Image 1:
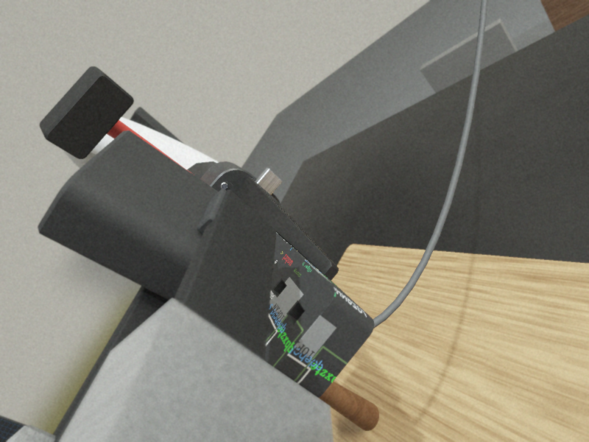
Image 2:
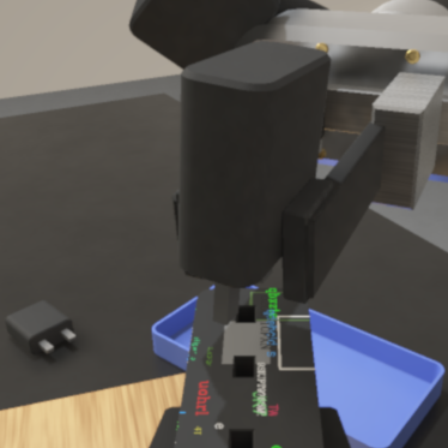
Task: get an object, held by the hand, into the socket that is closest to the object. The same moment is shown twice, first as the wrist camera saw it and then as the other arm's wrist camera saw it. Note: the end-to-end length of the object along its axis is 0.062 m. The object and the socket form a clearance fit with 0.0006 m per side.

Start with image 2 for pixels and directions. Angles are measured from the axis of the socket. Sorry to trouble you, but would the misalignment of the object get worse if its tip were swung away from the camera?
No
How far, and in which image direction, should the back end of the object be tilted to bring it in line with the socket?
5° to the left
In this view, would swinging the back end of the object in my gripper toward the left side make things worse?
No
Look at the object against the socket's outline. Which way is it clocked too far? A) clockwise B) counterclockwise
A
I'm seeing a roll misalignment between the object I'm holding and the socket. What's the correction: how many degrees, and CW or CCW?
24° CCW
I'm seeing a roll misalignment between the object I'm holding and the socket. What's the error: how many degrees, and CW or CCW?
24° CW
